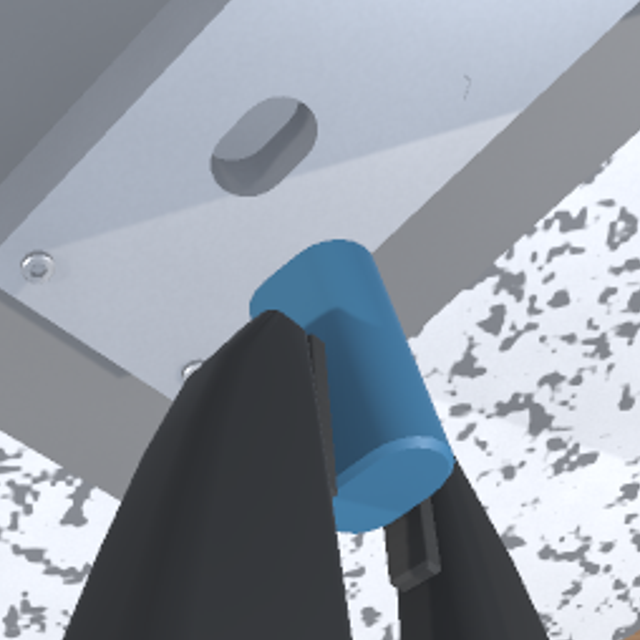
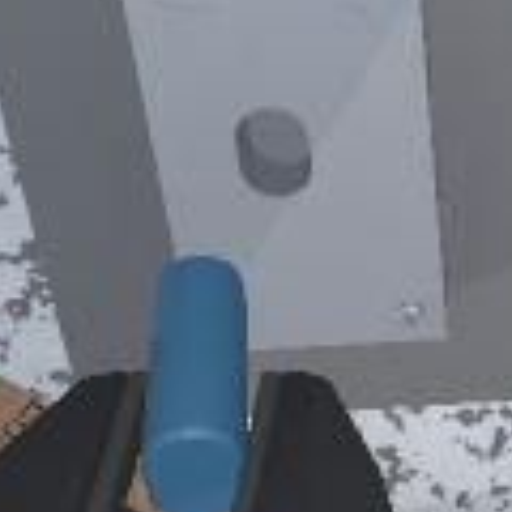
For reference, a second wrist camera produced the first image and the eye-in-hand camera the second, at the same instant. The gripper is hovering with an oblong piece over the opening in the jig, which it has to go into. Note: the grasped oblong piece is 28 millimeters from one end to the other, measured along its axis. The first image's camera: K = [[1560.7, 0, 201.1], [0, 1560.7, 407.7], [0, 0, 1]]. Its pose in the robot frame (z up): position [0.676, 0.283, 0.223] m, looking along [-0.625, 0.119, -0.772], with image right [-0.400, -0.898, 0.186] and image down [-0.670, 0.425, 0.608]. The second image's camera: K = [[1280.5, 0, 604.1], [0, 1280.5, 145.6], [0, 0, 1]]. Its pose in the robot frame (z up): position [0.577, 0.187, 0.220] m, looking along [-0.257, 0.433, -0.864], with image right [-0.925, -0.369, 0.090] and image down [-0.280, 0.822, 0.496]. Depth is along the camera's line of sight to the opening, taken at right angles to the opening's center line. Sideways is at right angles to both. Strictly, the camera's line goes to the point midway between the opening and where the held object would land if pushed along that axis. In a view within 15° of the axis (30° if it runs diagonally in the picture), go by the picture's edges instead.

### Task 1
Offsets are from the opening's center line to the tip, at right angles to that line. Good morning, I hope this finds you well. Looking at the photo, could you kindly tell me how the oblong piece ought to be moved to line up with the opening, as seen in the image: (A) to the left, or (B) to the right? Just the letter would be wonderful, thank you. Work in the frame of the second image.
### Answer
B
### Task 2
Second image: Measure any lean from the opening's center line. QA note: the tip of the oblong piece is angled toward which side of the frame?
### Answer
Left
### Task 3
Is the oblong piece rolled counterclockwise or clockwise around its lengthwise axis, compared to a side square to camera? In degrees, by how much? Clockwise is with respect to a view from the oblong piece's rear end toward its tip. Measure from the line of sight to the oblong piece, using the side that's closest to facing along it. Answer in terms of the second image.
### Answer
Counterclockwise, 10°
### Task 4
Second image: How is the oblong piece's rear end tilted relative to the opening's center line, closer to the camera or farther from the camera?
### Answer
Farther
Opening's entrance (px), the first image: [264, 147]
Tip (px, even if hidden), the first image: [309, 284]
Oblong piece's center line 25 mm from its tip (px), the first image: [375, 463]
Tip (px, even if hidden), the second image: [202, 297]
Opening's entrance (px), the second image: [274, 153]
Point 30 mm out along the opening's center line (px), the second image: [242, 274]
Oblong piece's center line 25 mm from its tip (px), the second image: [196, 455]
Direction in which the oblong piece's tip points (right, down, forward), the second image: [-0.22, -0.58, 0.79]
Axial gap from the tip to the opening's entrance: 34.6 mm
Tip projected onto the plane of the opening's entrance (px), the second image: [245, 154]
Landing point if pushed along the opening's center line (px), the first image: [242, 129]
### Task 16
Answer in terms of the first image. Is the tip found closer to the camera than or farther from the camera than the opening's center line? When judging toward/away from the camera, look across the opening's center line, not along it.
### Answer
Closer
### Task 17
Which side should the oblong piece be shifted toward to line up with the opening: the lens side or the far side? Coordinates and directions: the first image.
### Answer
the far side
